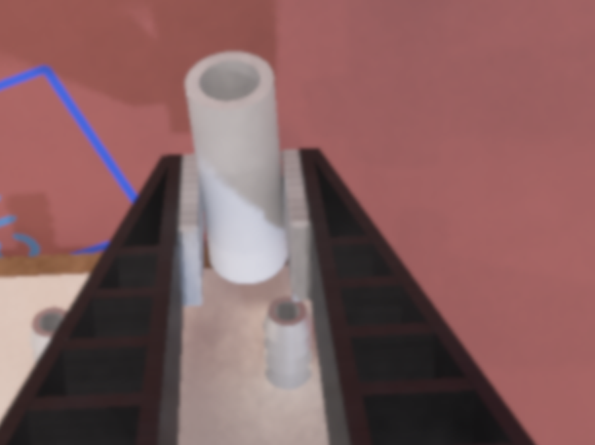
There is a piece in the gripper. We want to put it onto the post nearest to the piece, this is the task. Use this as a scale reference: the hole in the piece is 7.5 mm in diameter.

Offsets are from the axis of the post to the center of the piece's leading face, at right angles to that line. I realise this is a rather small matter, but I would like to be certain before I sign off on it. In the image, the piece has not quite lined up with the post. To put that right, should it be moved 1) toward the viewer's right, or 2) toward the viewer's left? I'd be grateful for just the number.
1
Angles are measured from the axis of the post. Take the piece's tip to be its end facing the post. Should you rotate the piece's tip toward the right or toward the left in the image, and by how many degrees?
Toward the left, 2.7°
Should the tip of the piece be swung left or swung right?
It should be swung left.
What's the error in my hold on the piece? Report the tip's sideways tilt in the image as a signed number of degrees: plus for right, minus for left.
2.7°
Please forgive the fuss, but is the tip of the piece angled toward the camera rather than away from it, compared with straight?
No
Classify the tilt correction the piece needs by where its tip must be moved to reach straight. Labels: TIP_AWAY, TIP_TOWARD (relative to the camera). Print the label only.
TIP_TOWARD
